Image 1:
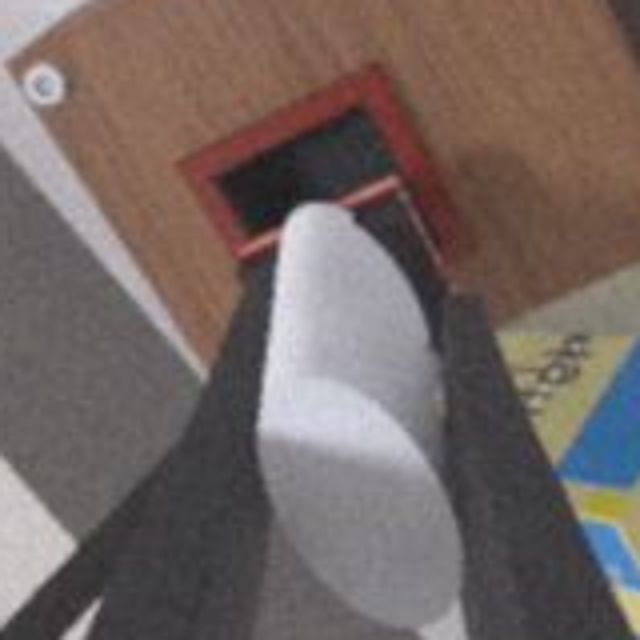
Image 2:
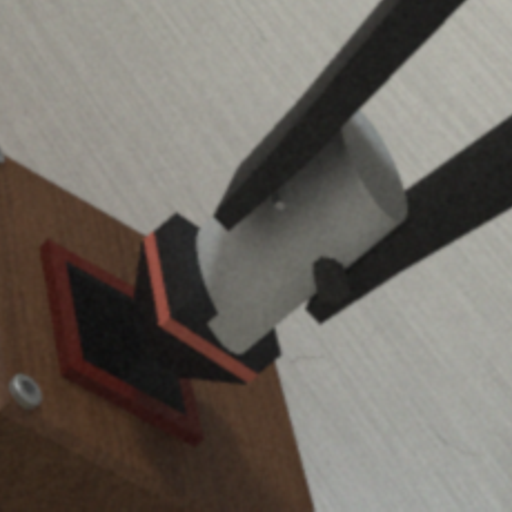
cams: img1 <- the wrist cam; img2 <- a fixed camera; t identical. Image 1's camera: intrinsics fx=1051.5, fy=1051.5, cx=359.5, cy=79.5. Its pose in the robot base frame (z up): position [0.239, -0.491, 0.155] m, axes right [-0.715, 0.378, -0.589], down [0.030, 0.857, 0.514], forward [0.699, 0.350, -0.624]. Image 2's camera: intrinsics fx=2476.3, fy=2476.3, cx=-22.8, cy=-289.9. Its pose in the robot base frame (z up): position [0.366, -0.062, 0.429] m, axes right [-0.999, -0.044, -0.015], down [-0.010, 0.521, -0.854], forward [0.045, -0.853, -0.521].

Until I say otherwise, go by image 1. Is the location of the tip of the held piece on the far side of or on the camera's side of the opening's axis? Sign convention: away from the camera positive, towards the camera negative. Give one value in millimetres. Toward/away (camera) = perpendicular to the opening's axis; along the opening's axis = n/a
3.2

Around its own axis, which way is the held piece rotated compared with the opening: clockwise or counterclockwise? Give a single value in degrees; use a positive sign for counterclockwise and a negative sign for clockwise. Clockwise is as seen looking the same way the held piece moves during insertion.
-2

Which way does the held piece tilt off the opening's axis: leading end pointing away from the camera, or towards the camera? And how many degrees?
1 degree away

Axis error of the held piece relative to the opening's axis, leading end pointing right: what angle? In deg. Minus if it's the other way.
-2

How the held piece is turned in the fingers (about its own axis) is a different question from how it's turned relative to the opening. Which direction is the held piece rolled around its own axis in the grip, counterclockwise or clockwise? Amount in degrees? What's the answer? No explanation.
26 degrees counterclockwise
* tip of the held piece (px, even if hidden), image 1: (354, 247)
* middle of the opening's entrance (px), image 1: (328, 210)
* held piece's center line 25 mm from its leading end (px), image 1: (357, 330)
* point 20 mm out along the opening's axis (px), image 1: (321, 270)
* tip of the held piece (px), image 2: (155, 343)
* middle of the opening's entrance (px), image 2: (125, 337)
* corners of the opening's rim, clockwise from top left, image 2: (68, 264), (162, 316), (183, 411), (85, 358)
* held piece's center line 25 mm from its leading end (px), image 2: (245, 268)
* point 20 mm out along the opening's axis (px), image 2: (192, 275)
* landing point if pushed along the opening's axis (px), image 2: (136, 360)
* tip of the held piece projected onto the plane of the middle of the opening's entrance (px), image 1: (355, 231)

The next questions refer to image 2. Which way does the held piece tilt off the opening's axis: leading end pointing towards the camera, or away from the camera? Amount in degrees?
1 degree towards
